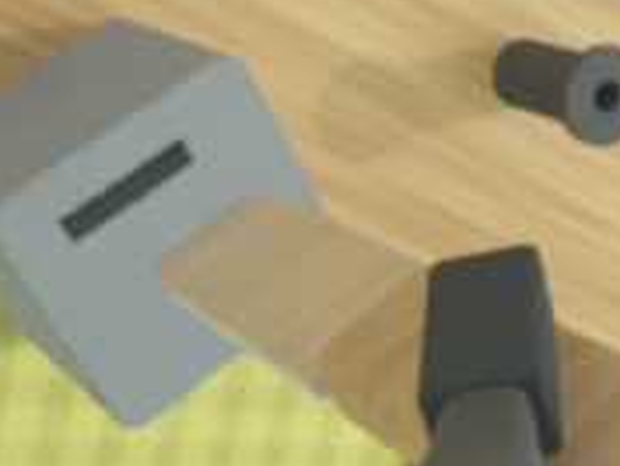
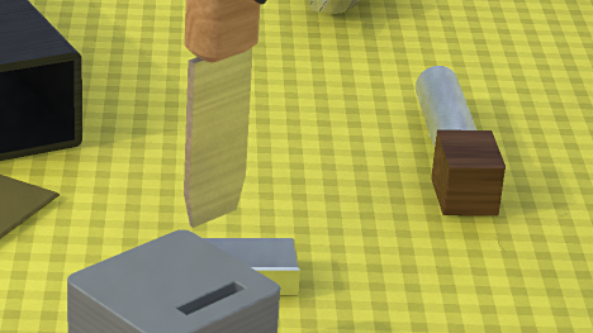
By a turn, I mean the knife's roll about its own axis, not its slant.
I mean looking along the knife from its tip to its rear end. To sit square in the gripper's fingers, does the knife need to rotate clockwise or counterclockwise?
counterclockwise
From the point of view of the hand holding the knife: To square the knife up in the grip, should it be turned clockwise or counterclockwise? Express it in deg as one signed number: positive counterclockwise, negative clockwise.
-11
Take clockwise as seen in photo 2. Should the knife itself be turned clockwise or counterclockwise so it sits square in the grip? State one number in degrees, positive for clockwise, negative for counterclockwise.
+11
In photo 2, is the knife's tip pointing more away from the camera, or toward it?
away
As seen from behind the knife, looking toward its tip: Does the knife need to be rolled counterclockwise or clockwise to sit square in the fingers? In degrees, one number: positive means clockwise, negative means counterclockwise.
+11
